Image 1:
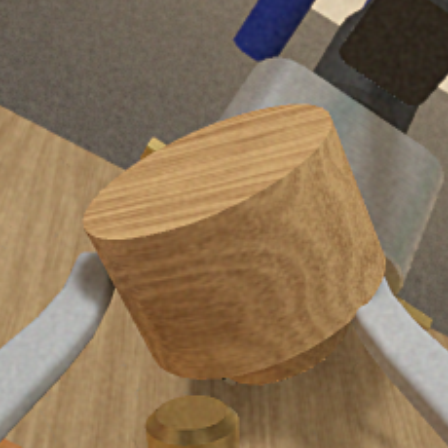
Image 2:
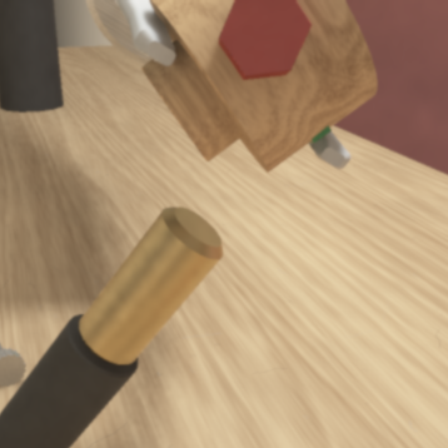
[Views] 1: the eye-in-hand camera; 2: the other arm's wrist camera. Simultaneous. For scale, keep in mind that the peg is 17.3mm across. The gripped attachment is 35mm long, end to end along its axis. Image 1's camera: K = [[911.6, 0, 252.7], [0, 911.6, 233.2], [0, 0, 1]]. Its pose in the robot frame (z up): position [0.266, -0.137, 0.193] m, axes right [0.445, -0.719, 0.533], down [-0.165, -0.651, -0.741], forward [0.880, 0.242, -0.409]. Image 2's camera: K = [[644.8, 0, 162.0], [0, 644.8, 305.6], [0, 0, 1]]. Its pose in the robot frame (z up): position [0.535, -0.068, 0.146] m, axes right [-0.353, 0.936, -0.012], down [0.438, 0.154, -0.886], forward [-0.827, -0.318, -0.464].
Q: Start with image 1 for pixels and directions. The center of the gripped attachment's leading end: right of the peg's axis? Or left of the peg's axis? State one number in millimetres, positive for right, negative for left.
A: 17
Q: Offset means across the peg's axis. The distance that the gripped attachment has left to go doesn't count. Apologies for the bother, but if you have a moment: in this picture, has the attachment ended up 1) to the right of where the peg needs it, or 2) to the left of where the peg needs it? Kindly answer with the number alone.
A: 1
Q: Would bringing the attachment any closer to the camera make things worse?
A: Yes
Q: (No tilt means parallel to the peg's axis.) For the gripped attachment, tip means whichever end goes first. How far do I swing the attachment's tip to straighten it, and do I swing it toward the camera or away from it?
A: 6.7°, toward the camera
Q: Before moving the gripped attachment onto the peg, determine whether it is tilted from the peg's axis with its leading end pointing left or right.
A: right
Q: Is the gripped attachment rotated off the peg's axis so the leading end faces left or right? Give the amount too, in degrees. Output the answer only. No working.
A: right, 20.6 deg
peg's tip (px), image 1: [191, 411]
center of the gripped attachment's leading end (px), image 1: [285, 341]
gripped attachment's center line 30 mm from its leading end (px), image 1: [216, 191]
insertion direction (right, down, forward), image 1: [0.03, 0.95, 0.29]
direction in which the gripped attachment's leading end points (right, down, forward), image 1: [0.38, 0.84, 0.39]
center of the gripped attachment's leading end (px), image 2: [174, 116]
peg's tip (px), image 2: [198, 226]
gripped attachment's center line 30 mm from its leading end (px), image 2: [294, 23]
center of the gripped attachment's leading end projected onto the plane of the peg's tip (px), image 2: [132, 176]
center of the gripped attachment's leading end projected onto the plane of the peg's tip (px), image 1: [287, 426]
